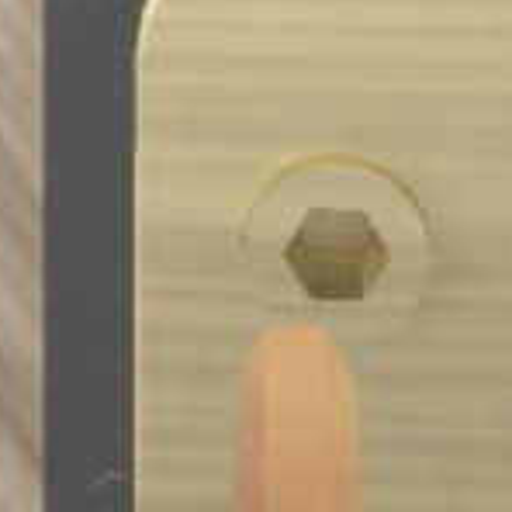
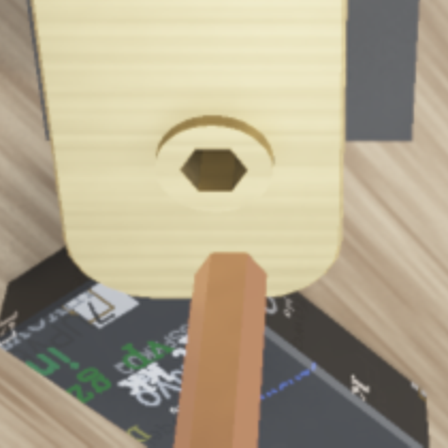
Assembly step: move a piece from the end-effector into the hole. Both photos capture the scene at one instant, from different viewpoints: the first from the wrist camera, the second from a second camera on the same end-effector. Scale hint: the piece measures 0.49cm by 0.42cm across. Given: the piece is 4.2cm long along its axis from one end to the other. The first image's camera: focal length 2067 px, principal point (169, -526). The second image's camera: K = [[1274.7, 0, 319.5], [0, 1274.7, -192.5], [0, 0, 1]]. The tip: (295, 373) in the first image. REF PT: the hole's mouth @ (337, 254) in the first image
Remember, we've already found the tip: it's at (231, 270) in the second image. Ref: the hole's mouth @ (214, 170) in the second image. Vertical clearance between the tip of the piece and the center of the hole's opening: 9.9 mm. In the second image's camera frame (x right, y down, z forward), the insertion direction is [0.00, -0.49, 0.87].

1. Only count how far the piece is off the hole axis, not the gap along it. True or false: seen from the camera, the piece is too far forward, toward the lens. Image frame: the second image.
True
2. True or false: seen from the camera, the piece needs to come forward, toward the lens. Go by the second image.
False
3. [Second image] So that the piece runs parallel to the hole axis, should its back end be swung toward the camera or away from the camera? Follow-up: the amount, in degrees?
toward, 1 degree
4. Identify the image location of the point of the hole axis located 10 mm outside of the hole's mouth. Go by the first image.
(341, 356)
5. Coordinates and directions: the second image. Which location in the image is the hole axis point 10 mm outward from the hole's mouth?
(203, 279)
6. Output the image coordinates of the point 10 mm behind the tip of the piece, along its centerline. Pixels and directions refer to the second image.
(219, 406)
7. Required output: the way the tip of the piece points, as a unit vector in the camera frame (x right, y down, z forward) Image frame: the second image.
[0.01, -0.51, 0.86]
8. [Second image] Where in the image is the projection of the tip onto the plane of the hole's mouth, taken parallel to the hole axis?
(239, 162)
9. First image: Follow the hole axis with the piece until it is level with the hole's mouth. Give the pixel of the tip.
(296, 270)
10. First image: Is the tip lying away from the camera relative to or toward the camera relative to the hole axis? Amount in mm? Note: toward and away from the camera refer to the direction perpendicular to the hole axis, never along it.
away, 1 mm
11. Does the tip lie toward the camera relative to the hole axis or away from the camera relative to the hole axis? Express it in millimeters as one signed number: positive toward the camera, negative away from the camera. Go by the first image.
-1
